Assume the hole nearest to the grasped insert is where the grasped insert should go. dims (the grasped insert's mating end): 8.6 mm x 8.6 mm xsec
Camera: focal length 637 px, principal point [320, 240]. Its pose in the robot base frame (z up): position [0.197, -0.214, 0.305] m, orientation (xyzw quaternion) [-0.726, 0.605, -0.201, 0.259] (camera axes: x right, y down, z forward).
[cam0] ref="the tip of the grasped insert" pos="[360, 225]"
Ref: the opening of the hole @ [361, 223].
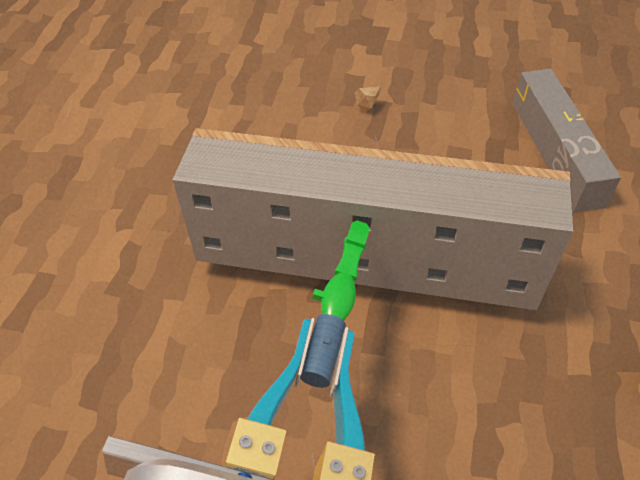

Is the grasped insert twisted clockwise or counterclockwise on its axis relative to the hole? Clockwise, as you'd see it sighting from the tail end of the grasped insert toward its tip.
Clockwise

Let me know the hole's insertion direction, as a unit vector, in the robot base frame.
[1.00, 0.00, 0.00]

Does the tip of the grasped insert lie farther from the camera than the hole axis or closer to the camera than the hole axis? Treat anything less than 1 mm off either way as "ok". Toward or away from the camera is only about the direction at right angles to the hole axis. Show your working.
Tip at [360, 225], hole at [361, 223]
Gap along the axis ≈ 3.0 mm
Pushed straight in, it lands at [361, 220]
Its miss has a component of 2.8 px closer to the camera
Scale that way ≈ 1.33 px/mm
Offset = 2.8 / 1.33 = 2.1 mm
Answer: Closer

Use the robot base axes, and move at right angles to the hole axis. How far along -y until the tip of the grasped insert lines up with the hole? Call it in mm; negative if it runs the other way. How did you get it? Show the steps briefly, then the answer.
Move right ≈ 0.3 mm, along [0.00, -1.00, -0.09]
Move farther from the camera ≈ 2.1 mm, along [0.00, 0.09, -1.00]
y: 0.3 × -1.0 + 2.1 × 0.09 = -0.1 mm
Answer: 0.1

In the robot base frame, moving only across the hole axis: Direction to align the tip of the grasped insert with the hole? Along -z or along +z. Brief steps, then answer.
Move right ≈ 0.3 mm, along [0.00, -1.00, -0.09]
Move farther from the camera ≈ 2.1 mm, along [0.00, 0.09, -1.00]
z: 0.3 × -0.09 + 2.1 × -1.0 = -2.1 mm
Answer: -z

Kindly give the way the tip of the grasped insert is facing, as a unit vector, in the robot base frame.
[1.00, -0.08, 0.00]

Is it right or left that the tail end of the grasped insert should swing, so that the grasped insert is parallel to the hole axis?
Right

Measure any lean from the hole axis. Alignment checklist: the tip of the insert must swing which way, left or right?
left

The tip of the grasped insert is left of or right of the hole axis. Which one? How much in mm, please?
0.3 mm left

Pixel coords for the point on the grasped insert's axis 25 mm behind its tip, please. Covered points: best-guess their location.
[348, 266]

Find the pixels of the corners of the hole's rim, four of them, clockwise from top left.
[352, 215], [371, 218], [370, 230], [352, 228]

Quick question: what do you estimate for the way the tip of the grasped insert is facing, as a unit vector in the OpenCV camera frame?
[0.26, -0.76, 0.59]
